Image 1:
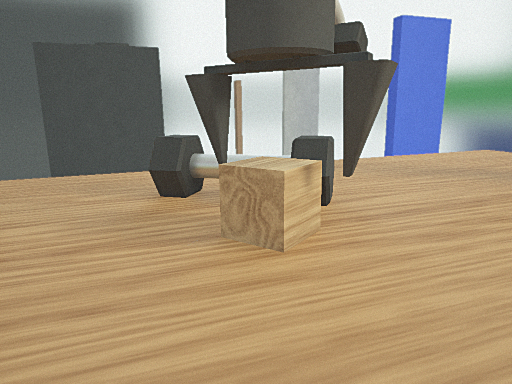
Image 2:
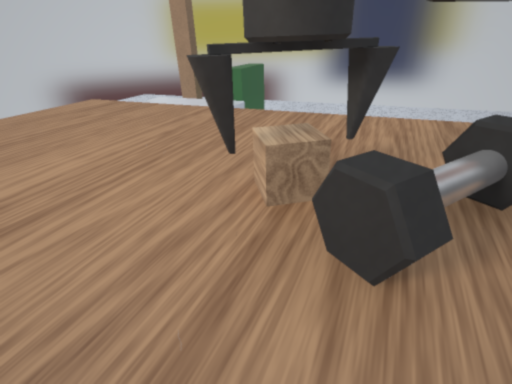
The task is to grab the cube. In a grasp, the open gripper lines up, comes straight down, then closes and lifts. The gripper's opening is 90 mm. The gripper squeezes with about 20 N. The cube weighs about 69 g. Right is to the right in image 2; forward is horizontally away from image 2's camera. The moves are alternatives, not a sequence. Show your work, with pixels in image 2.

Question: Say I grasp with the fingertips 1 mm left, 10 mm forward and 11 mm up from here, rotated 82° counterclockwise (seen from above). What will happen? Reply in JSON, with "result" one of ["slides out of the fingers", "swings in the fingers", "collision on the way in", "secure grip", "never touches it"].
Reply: Open fingertips: (279, 114) and (307, 145)
Their height above the table: 53 mm
Way in: clear.
Between the pads: nothing. They close 5 mm short of it.
Answer: {"result": "never touches it"}

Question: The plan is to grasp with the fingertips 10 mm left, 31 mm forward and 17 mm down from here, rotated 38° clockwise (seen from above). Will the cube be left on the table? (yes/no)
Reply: Open fingertips: (232, 148) and (330, 158)
Their height above the table: 25 mm
Way in: clear.
The fingers overlap it by 24 mm from their tips.
They meet a corner or a slope.
That's too steep for friction to hold.
Answer: yes
